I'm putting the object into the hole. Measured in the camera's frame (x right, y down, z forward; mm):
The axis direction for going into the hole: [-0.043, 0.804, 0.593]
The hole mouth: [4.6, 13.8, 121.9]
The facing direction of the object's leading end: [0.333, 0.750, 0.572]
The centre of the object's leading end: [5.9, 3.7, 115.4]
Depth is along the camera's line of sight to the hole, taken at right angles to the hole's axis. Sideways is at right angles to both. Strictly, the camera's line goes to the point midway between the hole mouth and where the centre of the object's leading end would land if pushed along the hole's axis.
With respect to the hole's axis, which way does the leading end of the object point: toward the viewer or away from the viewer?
Away
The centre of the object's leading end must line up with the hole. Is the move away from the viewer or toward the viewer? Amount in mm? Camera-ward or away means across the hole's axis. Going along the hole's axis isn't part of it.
0.9 mm toward
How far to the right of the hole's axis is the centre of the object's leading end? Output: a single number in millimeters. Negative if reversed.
0.7
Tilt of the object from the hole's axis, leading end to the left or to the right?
Right
